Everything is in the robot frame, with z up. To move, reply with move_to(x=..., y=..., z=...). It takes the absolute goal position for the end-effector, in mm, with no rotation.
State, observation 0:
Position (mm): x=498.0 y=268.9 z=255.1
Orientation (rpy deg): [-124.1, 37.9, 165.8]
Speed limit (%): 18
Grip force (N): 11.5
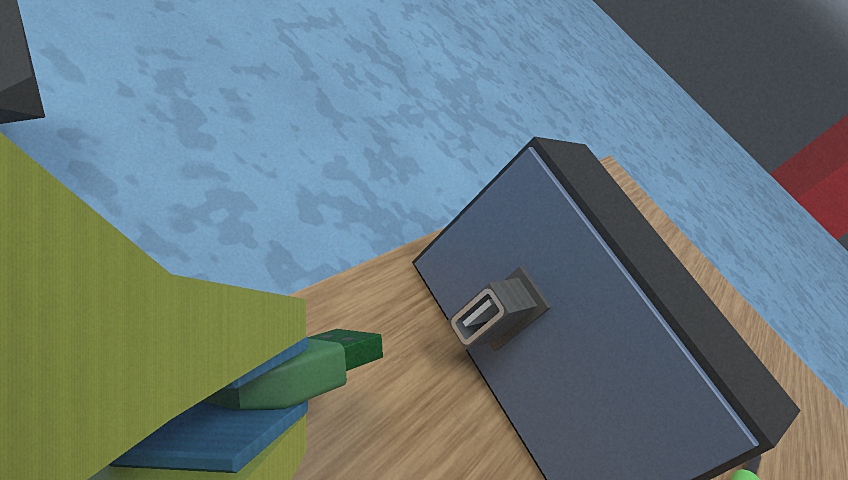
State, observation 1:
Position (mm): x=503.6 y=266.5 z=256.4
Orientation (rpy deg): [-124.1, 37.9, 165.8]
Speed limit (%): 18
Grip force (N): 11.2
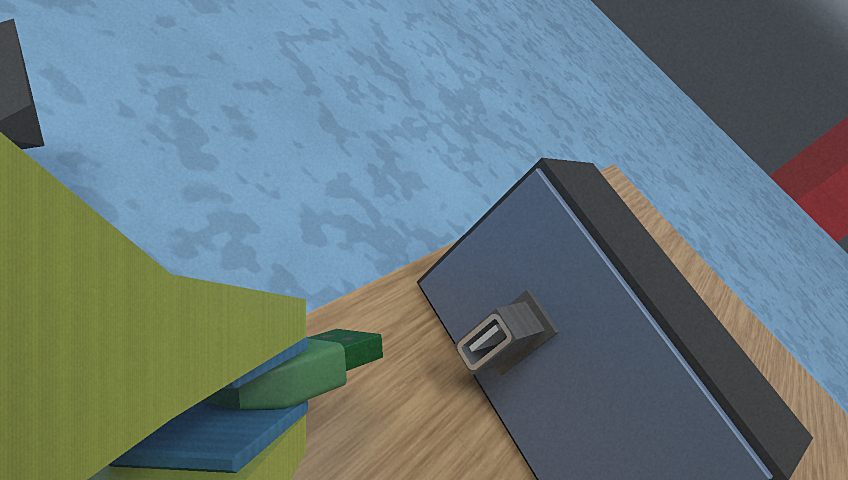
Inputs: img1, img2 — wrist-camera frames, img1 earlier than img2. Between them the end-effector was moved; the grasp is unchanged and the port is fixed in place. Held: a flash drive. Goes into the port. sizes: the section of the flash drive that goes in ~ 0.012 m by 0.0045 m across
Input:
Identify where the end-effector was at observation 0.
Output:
x=498.0 y=268.9 z=255.1
